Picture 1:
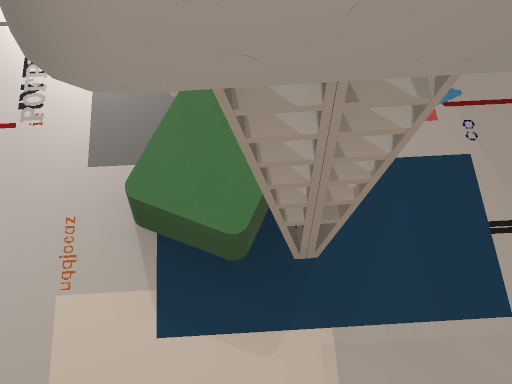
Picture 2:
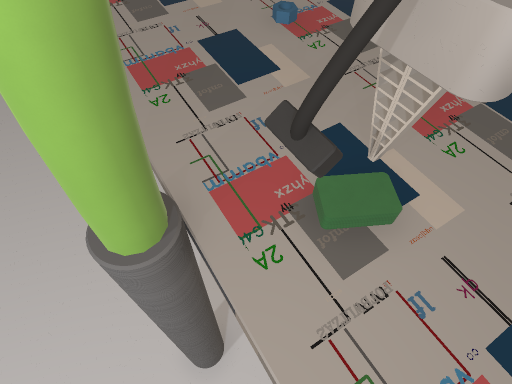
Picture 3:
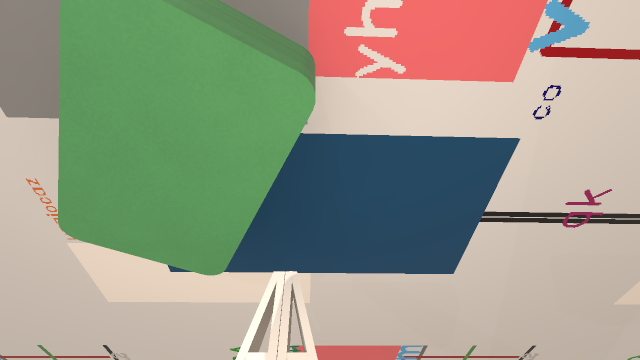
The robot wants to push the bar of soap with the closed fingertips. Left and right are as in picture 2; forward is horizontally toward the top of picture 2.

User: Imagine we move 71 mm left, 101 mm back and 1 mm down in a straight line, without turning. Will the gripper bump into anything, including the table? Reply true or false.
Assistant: true
